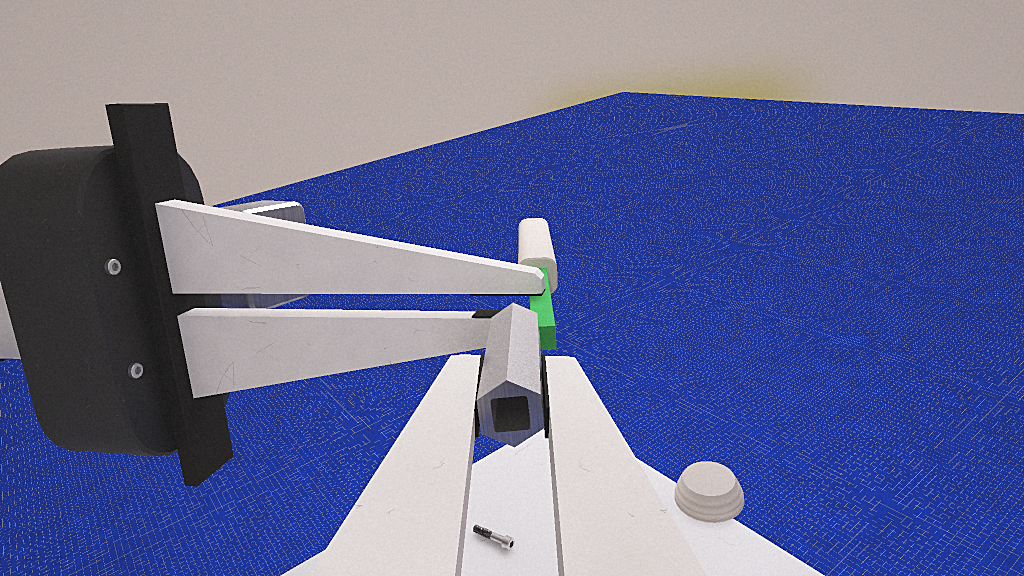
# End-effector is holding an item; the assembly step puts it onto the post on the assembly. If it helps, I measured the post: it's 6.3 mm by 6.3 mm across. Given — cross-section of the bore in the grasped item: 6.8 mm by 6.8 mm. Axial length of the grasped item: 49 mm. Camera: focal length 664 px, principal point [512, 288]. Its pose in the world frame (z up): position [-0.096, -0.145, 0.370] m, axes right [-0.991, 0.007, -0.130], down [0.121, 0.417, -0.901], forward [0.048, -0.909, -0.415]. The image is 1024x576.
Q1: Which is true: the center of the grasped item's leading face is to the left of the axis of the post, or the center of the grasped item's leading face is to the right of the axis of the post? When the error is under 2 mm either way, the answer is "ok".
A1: Left

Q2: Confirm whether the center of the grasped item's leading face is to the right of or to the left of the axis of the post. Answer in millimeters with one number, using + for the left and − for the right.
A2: 6.9
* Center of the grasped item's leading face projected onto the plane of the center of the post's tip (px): [515, 326]
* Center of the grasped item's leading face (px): [515, 327]

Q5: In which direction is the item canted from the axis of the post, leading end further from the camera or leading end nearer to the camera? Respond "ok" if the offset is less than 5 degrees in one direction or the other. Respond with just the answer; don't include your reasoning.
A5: ok

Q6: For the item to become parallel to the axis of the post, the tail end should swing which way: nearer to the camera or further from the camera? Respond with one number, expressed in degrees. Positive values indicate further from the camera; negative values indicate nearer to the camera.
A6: -0.1

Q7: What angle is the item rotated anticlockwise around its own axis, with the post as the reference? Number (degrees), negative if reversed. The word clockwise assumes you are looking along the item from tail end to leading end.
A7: 3.0

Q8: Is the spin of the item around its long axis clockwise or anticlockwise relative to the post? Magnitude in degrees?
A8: Anticlockwise, 3.0 degrees

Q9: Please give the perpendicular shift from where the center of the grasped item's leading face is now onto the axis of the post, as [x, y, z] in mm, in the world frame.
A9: [-6.6, 0.6, -3.9]
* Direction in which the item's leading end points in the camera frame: [0.02, -0.26, 0.96]

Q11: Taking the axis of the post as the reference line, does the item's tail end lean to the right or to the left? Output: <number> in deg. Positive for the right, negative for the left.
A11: -0.6

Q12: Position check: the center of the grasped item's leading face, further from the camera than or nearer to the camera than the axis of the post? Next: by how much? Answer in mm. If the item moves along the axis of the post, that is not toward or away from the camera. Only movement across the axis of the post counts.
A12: Nearer, 3.3 mm

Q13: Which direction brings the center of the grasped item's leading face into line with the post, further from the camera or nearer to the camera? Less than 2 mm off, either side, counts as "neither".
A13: Further
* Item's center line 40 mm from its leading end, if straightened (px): [514, 393]
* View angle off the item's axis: 18.7 degrees
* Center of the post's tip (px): [543, 338]
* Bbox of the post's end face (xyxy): [530, 325, 556, 350]
